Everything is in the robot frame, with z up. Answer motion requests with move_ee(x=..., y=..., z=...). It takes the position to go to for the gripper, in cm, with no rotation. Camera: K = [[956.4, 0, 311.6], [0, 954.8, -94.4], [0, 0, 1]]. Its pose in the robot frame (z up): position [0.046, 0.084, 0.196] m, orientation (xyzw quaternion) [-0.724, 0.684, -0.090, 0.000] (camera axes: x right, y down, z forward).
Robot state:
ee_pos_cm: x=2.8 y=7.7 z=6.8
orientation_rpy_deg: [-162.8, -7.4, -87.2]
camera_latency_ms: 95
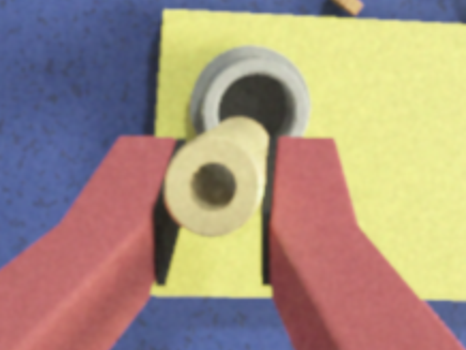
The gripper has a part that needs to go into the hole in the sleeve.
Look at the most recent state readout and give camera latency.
95 ms
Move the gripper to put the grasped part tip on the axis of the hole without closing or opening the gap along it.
move_ee(x=3.3, y=7.4, z=6.8)
